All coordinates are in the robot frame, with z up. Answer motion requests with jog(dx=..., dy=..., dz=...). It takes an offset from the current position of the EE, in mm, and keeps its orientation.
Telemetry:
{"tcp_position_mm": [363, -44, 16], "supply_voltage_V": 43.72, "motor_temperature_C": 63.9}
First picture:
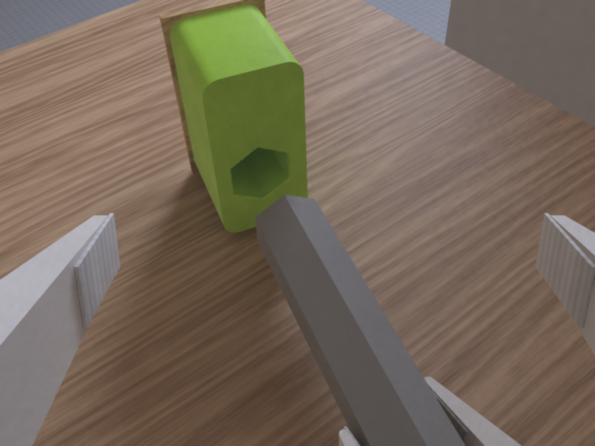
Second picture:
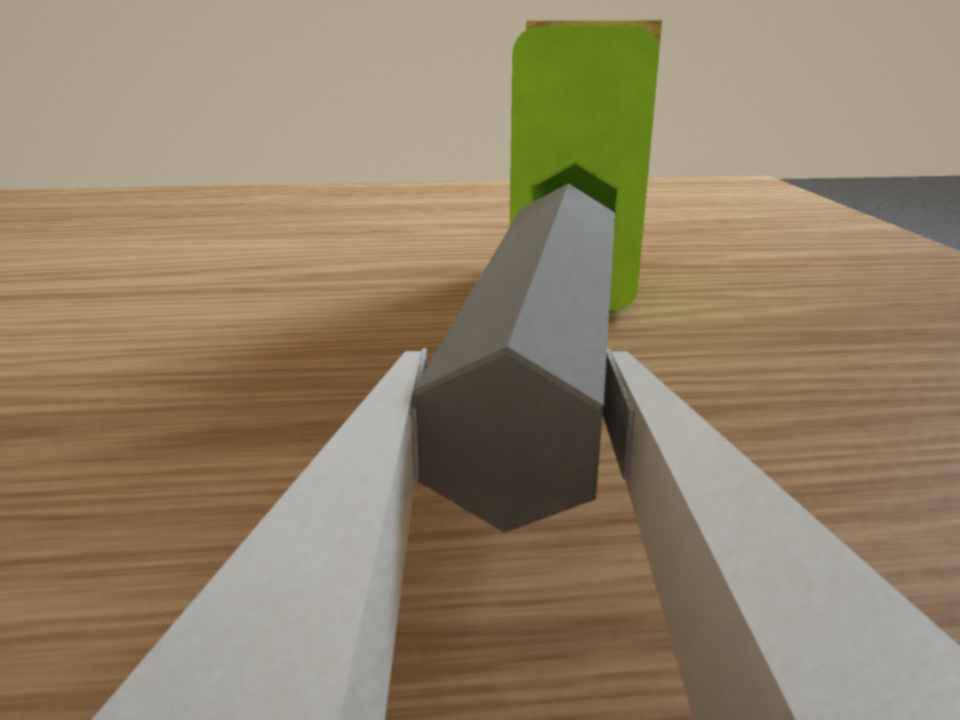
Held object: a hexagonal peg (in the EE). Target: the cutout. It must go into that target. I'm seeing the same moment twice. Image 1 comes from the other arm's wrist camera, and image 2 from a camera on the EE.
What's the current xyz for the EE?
[363, -44, 16]

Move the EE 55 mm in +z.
jog(dx=0, dy=0, dz=55)
